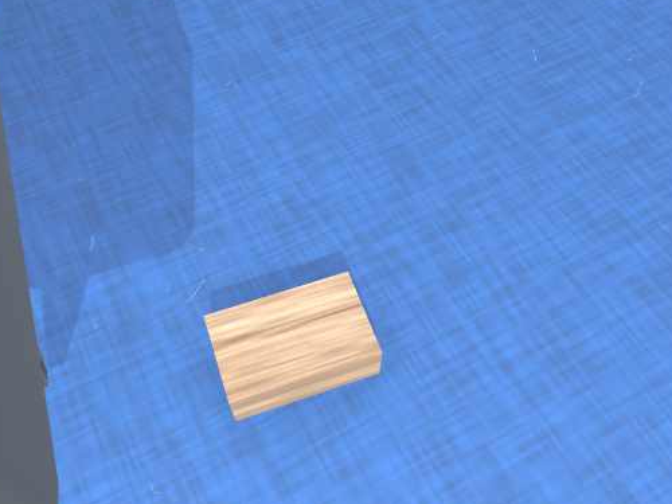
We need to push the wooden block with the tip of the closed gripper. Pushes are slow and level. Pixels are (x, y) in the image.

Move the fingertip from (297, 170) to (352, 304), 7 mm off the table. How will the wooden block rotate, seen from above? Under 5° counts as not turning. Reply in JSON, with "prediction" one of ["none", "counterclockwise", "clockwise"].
{"prediction": "clockwise"}
